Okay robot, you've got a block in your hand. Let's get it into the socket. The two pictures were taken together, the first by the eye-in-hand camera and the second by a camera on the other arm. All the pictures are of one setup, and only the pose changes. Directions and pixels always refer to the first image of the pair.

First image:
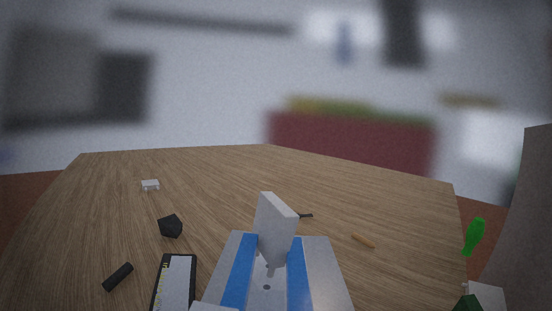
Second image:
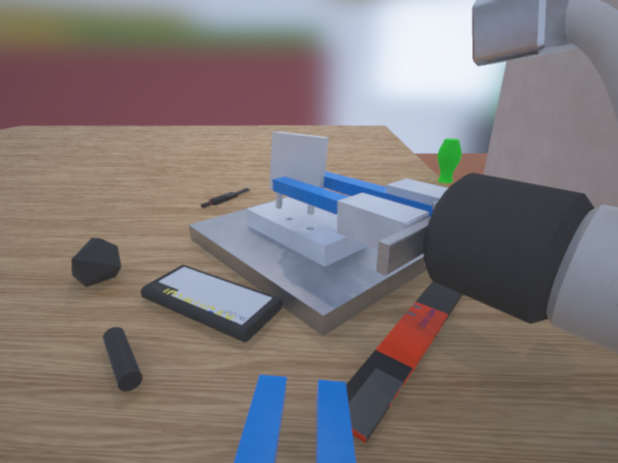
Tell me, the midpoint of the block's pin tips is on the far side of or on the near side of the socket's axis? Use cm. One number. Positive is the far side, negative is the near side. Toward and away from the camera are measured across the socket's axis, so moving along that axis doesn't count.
0.00

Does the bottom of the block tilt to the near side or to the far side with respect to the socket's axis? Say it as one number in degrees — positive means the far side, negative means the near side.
0

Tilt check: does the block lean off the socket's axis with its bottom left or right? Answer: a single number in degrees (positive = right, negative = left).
-8

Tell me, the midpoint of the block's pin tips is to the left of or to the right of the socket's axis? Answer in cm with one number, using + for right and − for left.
-0.49

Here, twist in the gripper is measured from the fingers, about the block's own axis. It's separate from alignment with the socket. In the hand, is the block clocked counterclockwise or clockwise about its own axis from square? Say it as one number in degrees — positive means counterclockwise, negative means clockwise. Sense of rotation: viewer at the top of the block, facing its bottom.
29
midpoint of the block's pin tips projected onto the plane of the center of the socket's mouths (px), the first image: [262, 275]
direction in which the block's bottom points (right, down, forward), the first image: [-0.21, 0.96, 0.17]

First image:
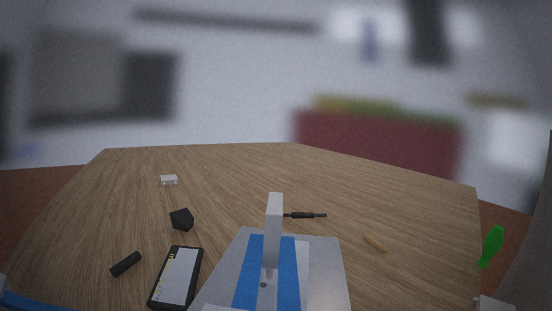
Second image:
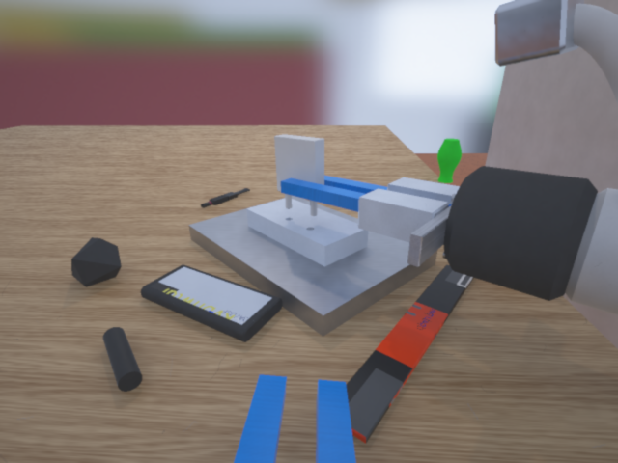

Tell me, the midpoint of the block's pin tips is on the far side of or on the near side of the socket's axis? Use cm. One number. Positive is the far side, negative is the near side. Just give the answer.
-0.02

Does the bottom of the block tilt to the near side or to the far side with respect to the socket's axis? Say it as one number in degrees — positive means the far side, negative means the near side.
-1

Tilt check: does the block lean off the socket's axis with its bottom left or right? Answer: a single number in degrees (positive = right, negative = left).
0

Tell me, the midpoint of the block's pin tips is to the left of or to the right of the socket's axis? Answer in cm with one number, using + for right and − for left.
0.22

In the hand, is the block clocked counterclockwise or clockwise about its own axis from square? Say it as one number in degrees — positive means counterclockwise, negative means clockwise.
0
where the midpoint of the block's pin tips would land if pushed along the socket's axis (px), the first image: [269, 274]
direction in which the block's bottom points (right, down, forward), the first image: [-0.07, 0.98, 0.16]

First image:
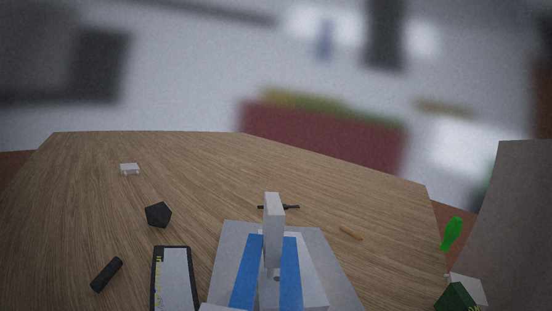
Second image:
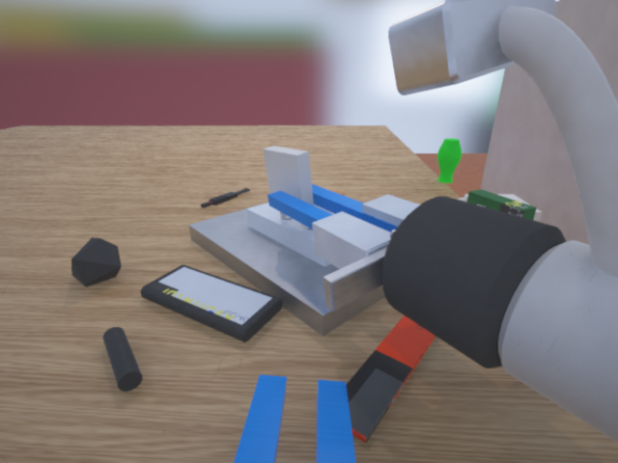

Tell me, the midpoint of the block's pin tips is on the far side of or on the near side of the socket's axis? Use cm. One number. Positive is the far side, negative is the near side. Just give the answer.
-0.30

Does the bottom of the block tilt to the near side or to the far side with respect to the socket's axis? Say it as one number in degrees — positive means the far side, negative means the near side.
-1

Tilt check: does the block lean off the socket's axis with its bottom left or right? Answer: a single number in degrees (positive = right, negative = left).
6

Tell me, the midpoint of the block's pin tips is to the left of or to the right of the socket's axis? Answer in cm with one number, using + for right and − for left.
-0.57

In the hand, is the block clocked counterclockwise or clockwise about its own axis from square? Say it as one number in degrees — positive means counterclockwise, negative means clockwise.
7
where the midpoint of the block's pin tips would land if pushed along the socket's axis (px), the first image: [268, 268]
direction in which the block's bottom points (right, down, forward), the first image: [-0.07, 0.98, 0.16]

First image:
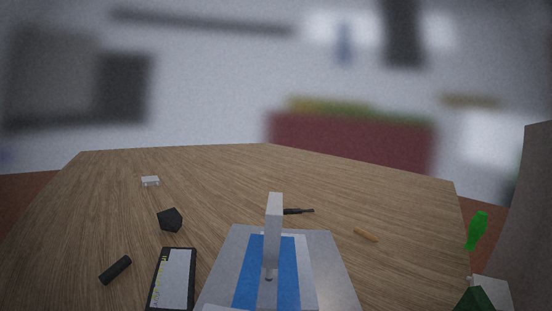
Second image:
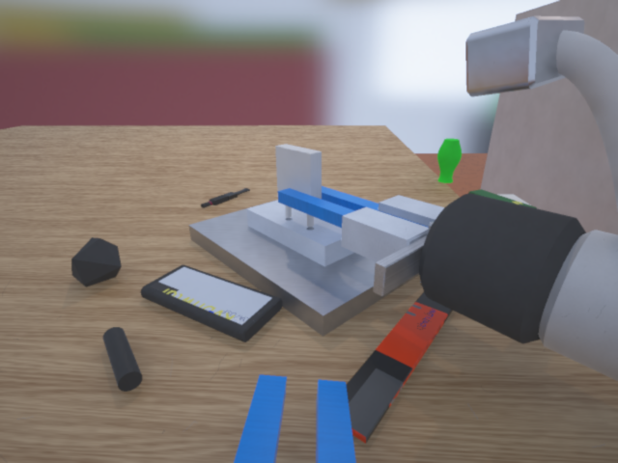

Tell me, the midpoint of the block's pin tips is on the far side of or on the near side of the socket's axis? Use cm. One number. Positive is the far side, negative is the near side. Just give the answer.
0.00

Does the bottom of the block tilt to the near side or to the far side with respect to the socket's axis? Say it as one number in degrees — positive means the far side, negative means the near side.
0

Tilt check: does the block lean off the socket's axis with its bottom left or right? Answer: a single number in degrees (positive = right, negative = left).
0

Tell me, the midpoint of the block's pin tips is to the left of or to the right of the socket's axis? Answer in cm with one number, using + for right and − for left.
0.00

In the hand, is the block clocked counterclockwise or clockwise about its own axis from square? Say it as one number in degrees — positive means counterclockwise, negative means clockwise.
0
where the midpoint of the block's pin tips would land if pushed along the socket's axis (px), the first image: [269, 267]
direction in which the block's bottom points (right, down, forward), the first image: [-0.07, 0.98, 0.16]

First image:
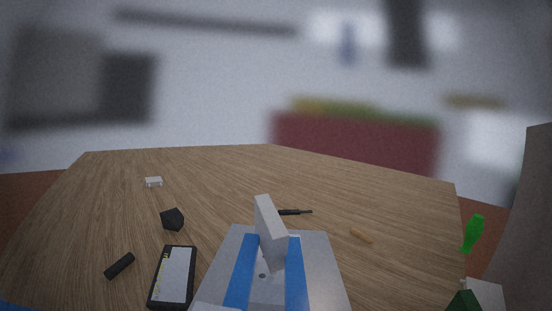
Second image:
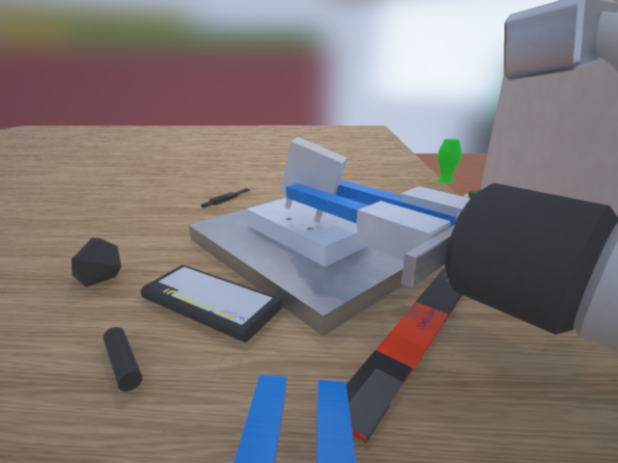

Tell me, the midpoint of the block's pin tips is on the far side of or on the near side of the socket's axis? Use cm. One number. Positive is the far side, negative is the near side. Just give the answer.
-0.02

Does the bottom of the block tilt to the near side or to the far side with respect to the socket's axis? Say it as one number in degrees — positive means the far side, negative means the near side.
20

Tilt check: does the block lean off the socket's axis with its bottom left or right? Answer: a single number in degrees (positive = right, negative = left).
1

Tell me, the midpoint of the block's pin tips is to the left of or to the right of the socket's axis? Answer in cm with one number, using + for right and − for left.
0.30

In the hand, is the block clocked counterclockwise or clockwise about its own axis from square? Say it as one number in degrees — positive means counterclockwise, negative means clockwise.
23
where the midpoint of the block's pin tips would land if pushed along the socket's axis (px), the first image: [267, 266]
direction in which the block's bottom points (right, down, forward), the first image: [-0.05, 0.87, 0.49]

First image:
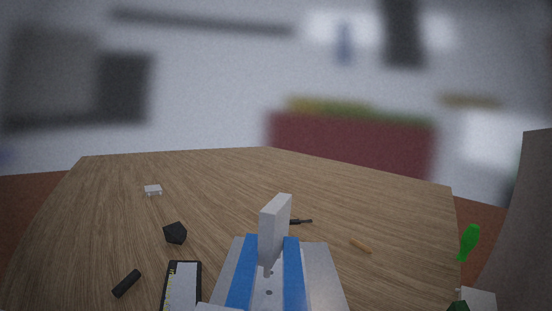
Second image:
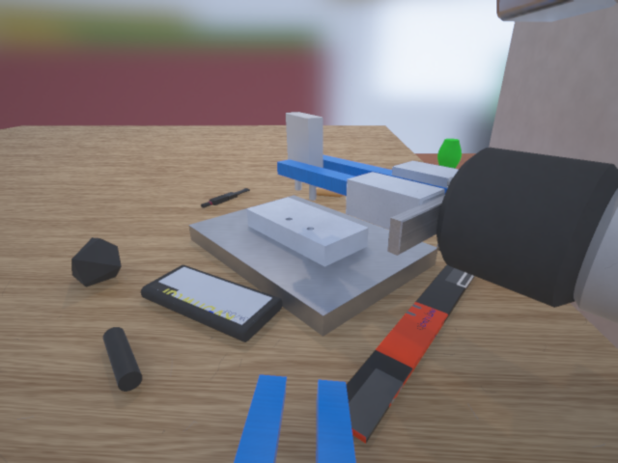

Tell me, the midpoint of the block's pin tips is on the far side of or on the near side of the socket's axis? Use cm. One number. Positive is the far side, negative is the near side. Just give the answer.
-0.68

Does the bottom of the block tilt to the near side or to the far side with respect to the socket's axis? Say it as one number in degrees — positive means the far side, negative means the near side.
-1

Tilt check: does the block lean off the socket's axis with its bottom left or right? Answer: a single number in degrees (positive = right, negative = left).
1

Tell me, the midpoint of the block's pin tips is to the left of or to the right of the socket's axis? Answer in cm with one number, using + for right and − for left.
0.12

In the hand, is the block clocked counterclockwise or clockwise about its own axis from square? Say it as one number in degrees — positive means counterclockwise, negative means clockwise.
-17
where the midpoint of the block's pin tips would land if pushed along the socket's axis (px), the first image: [270, 287]
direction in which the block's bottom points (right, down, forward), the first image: [-0.07, 0.99, 0.16]
